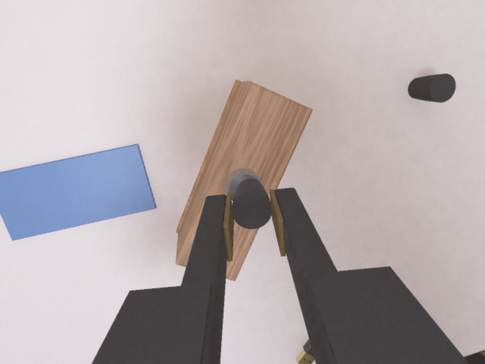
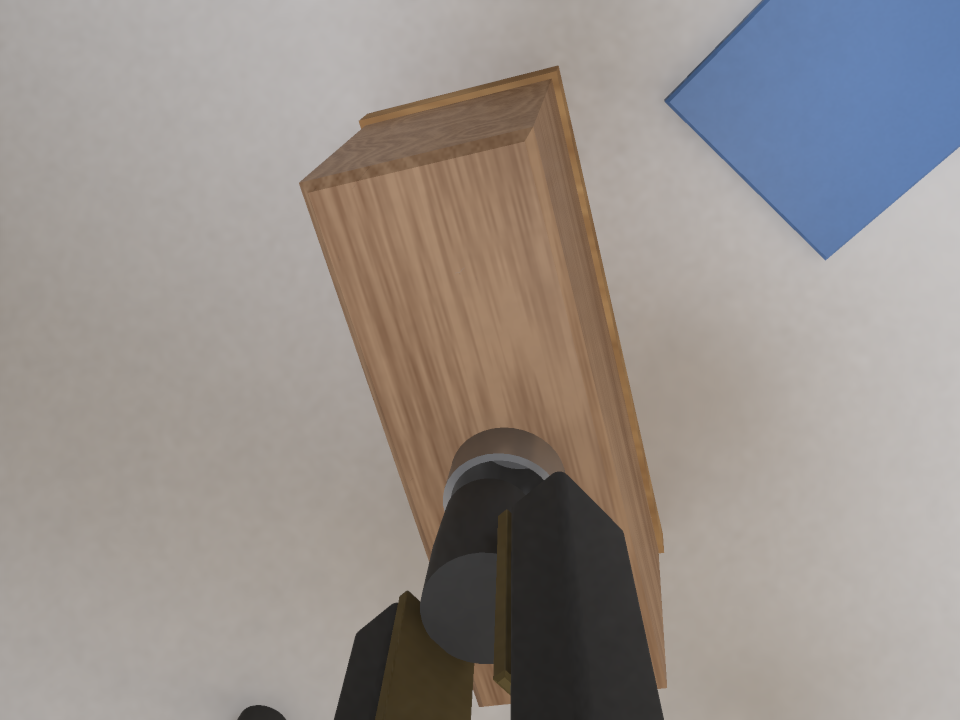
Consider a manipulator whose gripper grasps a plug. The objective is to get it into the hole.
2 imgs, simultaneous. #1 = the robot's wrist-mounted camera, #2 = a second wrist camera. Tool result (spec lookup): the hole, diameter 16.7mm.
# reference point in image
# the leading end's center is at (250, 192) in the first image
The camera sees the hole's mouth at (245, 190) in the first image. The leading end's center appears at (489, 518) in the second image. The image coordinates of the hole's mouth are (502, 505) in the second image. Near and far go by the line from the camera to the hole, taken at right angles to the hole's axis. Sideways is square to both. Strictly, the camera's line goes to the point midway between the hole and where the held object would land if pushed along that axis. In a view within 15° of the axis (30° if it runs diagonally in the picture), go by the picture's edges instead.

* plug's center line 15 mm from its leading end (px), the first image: (251, 202)
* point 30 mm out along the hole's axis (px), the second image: (477, 636)
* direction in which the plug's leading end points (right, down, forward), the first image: [-0.01, -0.30, 0.95]
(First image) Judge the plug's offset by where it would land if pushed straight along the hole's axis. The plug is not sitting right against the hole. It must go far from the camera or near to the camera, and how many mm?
Near to the camera, by 1.2 mm.
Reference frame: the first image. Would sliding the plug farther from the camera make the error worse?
Yes
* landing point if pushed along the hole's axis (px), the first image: (249, 190)
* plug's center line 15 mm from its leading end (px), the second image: (487, 571)
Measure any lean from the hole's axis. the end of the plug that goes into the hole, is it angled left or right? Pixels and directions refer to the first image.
right
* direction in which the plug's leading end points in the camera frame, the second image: [0.03, -0.33, 0.94]
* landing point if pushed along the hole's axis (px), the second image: (491, 510)
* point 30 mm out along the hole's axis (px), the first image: (256, 212)
